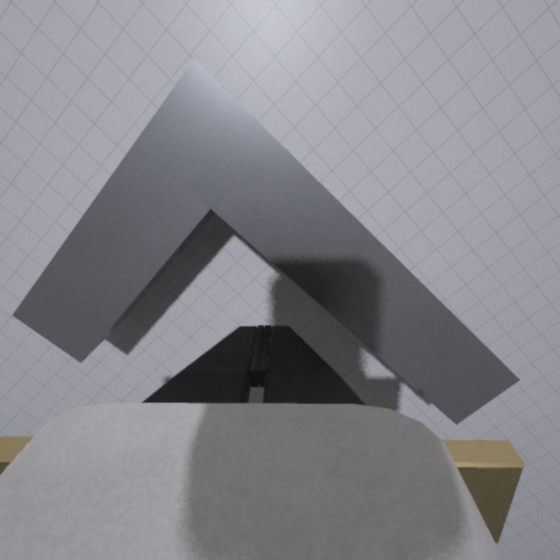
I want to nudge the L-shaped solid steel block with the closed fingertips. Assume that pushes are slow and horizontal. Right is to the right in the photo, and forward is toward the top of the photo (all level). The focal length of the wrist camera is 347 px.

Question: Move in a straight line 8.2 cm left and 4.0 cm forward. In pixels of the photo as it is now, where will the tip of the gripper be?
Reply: [13, 222]

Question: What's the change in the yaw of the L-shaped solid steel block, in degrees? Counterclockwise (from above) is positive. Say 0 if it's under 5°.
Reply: -24

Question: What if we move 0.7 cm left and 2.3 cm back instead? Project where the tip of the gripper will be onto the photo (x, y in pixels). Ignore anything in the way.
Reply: [246, 385]

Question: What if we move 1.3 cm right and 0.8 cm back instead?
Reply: [301, 352]

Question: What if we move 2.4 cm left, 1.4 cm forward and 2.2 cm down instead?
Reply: [208, 276]

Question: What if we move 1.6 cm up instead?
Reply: [261, 357]

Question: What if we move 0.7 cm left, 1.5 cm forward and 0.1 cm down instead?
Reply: [244, 292]
